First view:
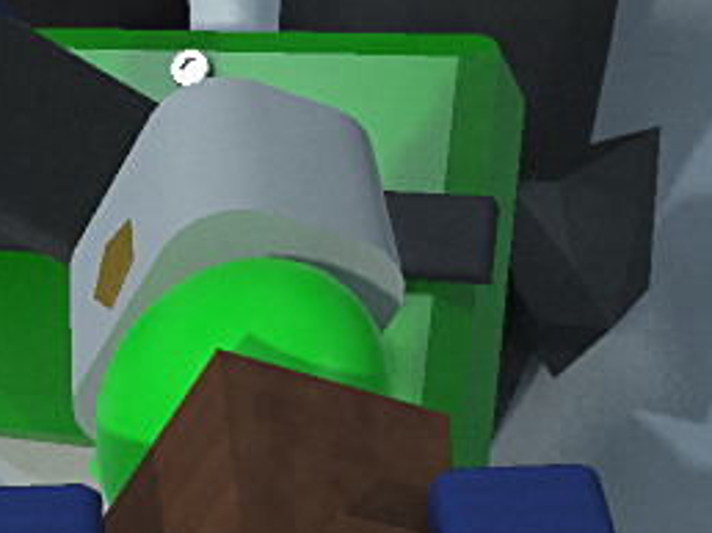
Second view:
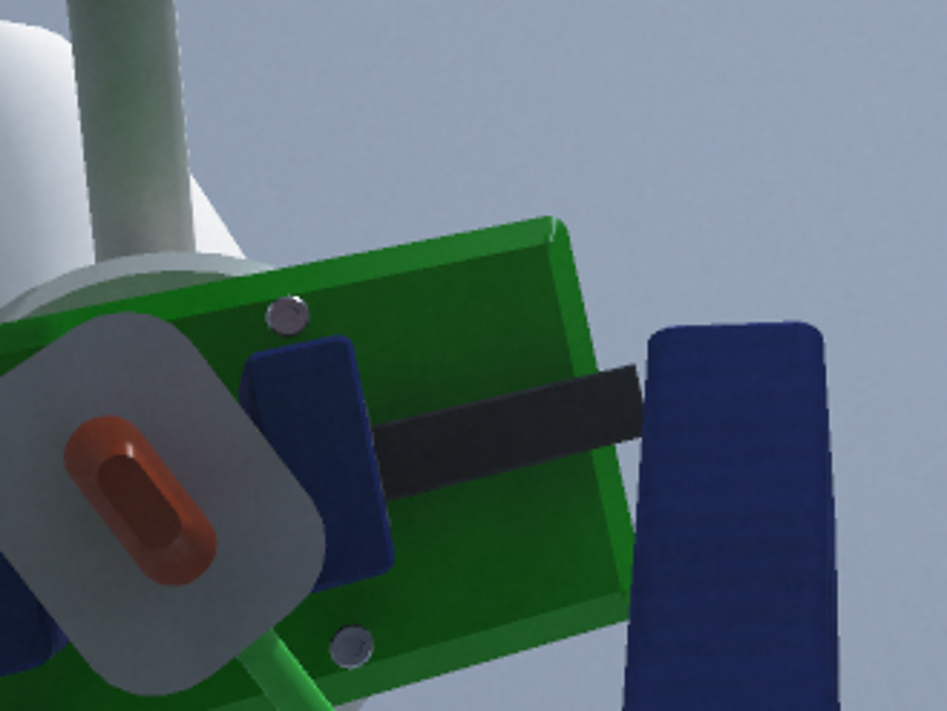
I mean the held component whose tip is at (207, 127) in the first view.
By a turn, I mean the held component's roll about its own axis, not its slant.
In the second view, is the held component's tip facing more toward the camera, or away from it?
Toward
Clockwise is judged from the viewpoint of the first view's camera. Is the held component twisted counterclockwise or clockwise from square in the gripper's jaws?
Clockwise
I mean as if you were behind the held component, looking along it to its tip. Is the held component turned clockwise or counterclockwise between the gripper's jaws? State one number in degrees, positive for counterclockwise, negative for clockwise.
-25
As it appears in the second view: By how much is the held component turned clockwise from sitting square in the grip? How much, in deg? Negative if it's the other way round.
-25
